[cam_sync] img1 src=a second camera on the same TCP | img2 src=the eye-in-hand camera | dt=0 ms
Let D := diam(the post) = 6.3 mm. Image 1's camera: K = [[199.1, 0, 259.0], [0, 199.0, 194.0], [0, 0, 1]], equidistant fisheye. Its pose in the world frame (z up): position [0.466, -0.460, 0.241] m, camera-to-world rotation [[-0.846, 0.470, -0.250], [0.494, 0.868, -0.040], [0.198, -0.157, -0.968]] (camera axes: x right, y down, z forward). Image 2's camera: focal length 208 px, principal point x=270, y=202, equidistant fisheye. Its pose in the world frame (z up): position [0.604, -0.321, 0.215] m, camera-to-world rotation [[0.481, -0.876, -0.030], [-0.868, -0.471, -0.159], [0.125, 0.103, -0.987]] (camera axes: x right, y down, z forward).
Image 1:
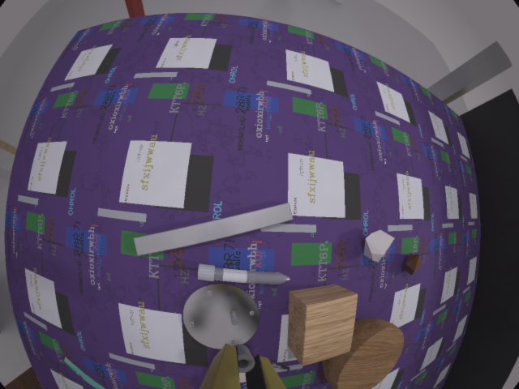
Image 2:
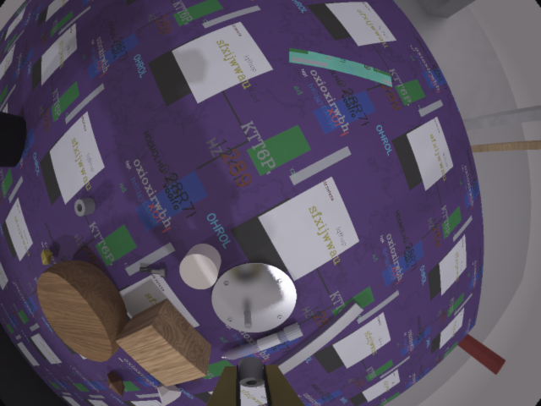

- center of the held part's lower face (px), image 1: x=238, y=353
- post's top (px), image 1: x=234, y=322
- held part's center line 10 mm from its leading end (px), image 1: x=241, y=359
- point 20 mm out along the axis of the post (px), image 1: x=237, y=333
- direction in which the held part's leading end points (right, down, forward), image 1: [-0.27, 0.29, 0.92]
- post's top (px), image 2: x=248, y=326
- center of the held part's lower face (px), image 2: x=250, y=362
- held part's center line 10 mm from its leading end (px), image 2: x=251, y=374
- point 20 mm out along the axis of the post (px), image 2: x=249, y=341
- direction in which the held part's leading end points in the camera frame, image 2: [-0.12, -0.26, 0.96]
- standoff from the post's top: 45 mm
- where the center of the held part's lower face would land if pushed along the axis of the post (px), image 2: x=247, y=323
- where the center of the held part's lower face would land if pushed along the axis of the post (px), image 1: x=233, y=325
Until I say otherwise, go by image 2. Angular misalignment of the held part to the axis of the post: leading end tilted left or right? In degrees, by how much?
0°
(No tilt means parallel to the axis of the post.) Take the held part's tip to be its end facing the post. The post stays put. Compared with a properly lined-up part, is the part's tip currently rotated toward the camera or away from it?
The tip is rotated 9° toward the camera.
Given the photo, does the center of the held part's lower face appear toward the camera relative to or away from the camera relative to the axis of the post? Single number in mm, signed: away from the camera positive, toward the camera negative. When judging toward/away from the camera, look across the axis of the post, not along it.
-3
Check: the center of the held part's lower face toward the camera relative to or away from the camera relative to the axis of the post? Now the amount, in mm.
3 mm toward
